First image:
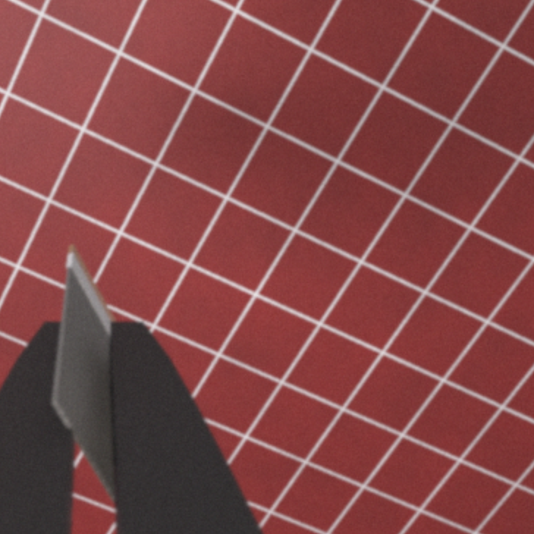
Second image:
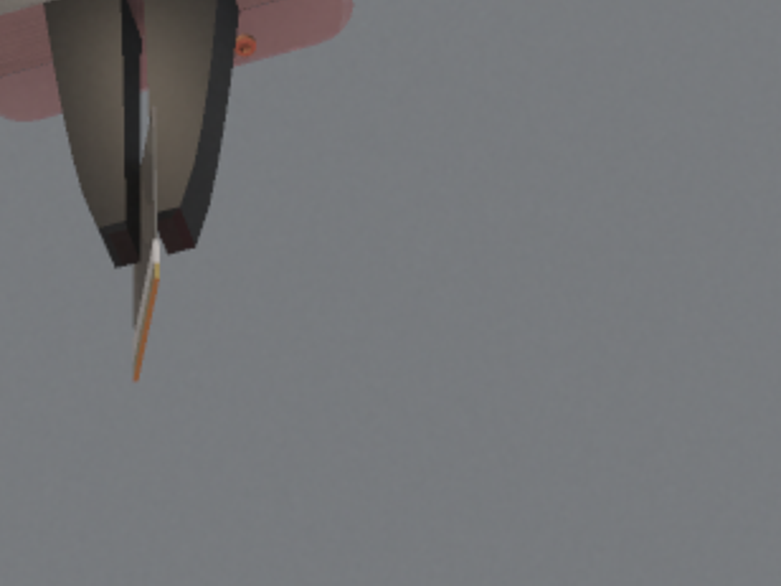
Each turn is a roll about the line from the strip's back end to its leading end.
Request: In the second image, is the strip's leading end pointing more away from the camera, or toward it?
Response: Toward
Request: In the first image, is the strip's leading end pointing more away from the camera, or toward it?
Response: Away
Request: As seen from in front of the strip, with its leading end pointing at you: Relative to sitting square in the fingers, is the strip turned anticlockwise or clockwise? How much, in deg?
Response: 27 degrees clockwise
